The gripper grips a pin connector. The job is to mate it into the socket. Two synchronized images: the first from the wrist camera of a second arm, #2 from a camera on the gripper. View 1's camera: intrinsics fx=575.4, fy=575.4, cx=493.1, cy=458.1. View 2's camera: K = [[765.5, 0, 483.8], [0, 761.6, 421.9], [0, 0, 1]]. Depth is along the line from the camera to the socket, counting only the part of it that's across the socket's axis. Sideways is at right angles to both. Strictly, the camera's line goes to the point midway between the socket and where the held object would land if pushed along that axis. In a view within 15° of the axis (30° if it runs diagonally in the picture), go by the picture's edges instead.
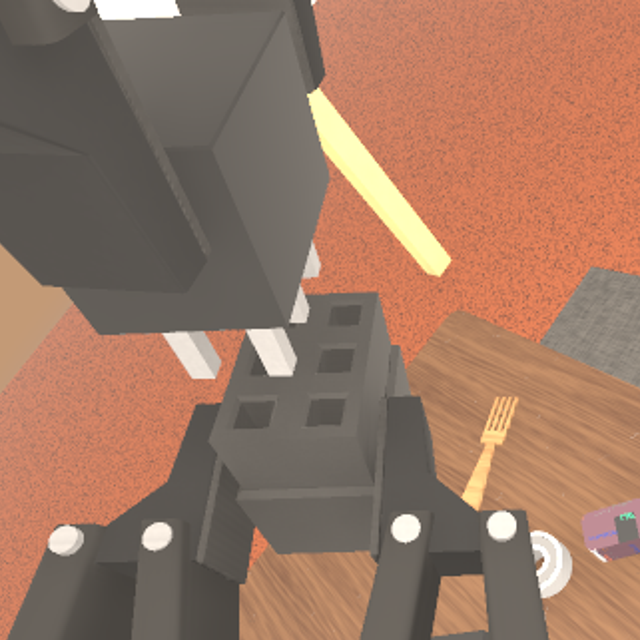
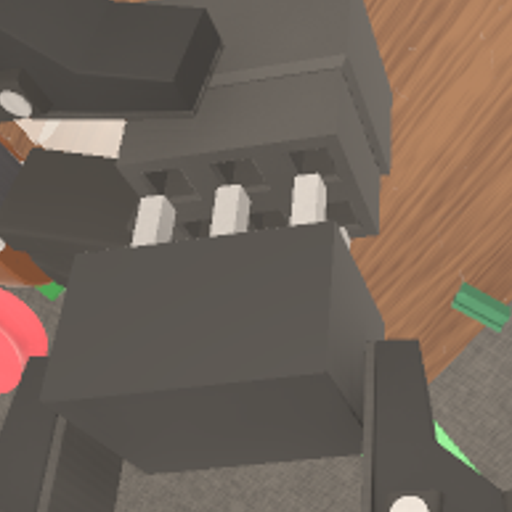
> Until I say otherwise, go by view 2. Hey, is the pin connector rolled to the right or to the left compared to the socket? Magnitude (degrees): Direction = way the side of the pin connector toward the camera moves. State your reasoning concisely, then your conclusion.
Across its leading end, its midline runs from (168, 231) to (335, 209)
Matched to the socket, that would run from (168, 231) to (335, 209)
So it's rolled about 0°
Final answer: 0°
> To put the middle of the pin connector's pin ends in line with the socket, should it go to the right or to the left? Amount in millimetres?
0.4 mm right
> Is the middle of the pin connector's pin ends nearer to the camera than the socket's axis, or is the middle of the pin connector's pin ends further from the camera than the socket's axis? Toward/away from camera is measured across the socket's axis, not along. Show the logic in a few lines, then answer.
View 2: leading end at (250, 220), socket at (255, 202)
View 1: leading end at (261, 317), socket at (301, 359)
Let g be the gap along the axis, d the offset away from view 2's camera, and s the offset to the right in view 2
s ≈ -0.4 mm
In view 2 it looks 2.8 mm out along the axis: 0.76 g + 0.65 d = 2.8
In view 1 it looks 8.5 mm out along the axis: 0.75 g - 0.53 d + 0.39 s = 8.5
Solving: g = 8.0 mm, d = -5.0 mm
Final answer: nearer
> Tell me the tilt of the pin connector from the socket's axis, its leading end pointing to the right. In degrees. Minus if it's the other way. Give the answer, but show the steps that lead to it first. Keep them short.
Leading end at (250, 220)
30 mm back along its center line: (230, 387)
If it were straight, that would be at (230, 387)
The difference has a component of 0.0 px to the left
At about 7.54 px/mm, that's 0.0 / 7.54 = 0.0 mm
Its rear end leans asin(0.0 / 30) = 0° that way
Final answer: 0
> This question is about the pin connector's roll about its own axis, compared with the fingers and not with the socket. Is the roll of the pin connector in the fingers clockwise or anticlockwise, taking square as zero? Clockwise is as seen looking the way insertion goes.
anticlockwise
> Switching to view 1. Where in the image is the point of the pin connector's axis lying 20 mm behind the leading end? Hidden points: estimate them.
(209, 206)
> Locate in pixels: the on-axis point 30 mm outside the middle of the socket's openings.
(233, 199)
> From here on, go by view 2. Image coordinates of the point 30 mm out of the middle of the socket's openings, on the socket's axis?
(237, 356)
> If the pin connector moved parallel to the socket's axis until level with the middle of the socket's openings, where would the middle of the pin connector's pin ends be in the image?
(255, 181)
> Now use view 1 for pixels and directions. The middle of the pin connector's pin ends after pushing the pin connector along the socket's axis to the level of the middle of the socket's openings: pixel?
(278, 352)
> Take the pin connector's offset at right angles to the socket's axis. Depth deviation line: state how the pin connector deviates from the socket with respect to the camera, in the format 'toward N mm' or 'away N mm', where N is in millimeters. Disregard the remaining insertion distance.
away 3.8 mm
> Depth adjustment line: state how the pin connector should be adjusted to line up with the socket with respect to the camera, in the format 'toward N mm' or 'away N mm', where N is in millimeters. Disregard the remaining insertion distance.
toward 3.8 mm
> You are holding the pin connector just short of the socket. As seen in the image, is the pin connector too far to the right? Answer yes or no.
No
